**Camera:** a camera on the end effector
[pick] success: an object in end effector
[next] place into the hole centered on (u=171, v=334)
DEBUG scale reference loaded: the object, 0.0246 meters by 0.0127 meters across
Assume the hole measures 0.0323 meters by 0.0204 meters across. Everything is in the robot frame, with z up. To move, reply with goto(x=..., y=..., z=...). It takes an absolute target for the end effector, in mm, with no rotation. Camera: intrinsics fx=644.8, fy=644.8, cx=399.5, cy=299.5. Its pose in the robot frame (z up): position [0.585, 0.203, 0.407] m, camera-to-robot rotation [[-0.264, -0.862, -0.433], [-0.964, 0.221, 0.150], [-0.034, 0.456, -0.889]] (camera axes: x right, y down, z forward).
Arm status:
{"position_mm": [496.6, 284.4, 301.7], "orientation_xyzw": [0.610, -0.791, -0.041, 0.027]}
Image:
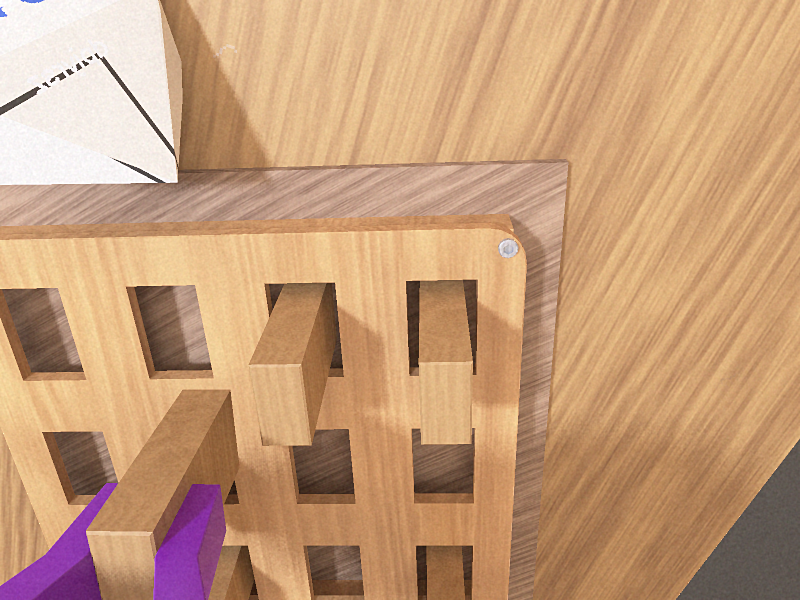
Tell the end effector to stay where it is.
goto(x=496.6, y=284.4, z=301.7)
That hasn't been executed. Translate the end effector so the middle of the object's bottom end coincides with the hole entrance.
goto(x=514.7, y=298.7, z=274.8)
